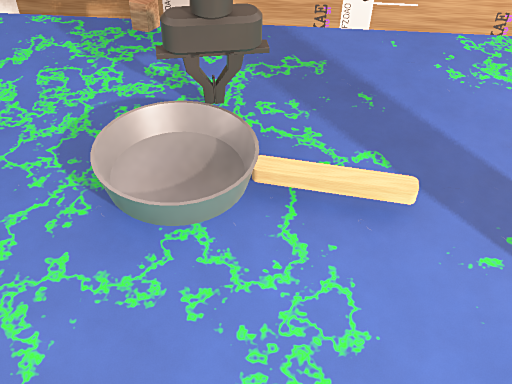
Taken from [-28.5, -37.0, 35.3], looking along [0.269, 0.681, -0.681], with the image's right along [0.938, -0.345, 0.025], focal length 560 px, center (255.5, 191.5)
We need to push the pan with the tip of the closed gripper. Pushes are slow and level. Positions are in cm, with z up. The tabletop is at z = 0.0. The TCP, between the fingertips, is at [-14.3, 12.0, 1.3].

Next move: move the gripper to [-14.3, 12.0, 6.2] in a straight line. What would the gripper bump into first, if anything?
Nothing
